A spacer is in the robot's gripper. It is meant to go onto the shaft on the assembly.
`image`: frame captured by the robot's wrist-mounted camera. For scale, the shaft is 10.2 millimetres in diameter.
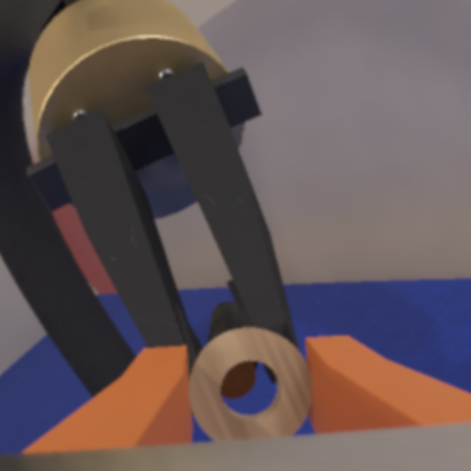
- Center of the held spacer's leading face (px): (248, 386)
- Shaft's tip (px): (232, 376)
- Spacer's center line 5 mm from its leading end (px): (250, 389)
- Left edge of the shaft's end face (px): (209, 376)
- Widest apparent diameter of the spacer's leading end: 117 px
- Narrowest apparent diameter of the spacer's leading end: 116 px
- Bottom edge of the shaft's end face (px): (232, 398)
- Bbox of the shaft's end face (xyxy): [209, 352, 256, 398]
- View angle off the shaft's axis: 10°
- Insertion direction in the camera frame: [-0.01, -0.18, 0.98]
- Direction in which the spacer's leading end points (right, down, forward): [-0.03, -0.09, 1.00]

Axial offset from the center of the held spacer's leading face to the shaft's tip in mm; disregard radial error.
Can't tell exactly when looking along the axis: about 6 to 23 mm. A side view would help.
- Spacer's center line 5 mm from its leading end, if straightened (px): (249, 391)
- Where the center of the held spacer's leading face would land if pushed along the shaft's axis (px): (247, 378)

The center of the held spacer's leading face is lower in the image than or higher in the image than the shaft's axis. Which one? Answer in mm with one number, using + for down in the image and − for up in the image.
1

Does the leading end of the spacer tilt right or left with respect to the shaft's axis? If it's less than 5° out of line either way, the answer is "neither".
neither

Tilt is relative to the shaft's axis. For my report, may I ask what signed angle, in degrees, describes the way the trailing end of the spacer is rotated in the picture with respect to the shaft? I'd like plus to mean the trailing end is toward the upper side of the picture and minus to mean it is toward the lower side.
+5°

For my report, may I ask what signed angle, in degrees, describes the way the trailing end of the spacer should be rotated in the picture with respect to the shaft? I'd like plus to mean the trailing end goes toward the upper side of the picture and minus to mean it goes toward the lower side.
-5°
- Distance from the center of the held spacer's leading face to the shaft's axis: 3 mm
